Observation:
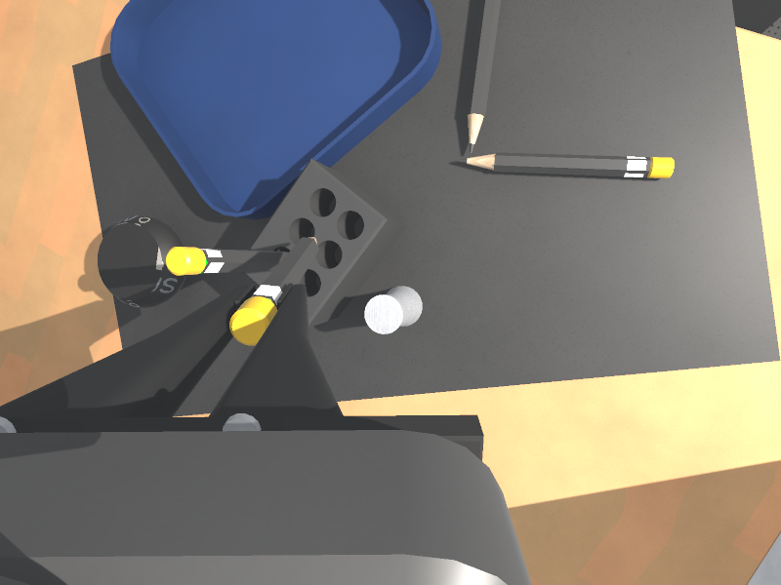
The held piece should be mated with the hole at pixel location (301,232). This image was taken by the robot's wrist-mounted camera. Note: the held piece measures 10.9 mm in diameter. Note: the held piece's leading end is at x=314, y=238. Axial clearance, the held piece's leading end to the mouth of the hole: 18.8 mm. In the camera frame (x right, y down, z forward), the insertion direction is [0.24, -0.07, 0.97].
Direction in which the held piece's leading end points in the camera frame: [0.00, -0.32, 0.95]
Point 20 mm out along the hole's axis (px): x=284, y=229
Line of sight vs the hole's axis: 25.0 degrees
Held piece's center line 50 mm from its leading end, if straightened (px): x=263, y=232
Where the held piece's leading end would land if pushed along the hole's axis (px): x=328, y=239
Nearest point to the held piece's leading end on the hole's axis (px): x=285, y=229
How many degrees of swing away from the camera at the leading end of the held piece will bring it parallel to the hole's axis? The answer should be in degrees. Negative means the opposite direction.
-15.8
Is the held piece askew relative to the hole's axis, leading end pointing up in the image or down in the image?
Up
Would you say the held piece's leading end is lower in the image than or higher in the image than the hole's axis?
Lower
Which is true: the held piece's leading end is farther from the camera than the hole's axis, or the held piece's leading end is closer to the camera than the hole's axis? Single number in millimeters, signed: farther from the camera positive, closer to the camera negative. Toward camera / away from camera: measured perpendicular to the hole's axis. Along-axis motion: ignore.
-16.0
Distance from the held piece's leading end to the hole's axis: 16.1 mm
